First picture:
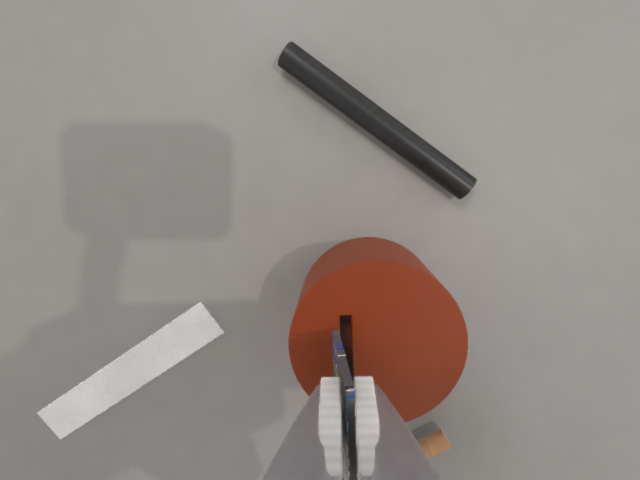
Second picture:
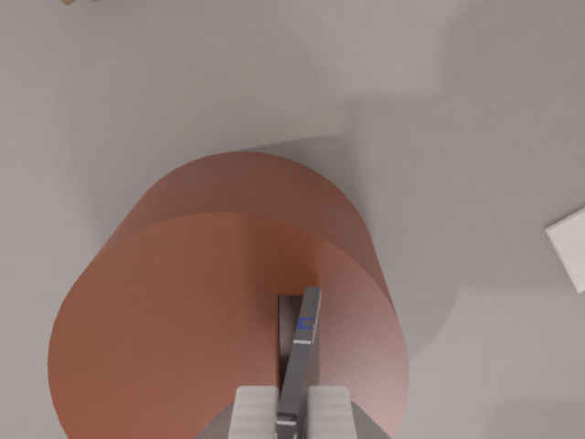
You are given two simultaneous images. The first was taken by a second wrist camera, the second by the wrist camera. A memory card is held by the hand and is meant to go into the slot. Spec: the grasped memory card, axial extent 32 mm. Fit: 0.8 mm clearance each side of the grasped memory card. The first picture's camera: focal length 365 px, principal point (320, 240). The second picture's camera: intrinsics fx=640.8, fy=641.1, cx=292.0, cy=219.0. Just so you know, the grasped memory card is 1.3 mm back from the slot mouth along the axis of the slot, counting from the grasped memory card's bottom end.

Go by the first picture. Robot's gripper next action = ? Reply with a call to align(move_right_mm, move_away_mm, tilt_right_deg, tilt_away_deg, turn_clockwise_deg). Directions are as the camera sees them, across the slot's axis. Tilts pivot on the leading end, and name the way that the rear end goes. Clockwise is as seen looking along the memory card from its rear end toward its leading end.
align(3.3, -3.2, -7, 0, 0)
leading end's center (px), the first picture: (336, 365)
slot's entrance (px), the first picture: (346, 354)
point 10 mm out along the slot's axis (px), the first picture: (347, 371)
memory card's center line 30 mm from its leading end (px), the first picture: (350, 431)
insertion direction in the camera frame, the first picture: [0.05, -0.19, 0.98]
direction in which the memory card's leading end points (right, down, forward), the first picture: [-0.07, -0.18, 0.98]
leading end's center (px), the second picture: (312, 358)
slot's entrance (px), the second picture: (290, 371)
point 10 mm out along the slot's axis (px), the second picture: (290, 410)
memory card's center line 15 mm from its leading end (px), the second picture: (302, 419)
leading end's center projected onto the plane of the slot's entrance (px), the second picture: (312, 354)
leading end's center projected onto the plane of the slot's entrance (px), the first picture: (336, 363)
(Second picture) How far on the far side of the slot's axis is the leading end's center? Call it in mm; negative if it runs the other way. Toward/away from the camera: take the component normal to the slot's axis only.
-3.0
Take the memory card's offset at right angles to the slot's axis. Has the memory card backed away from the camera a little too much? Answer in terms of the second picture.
No
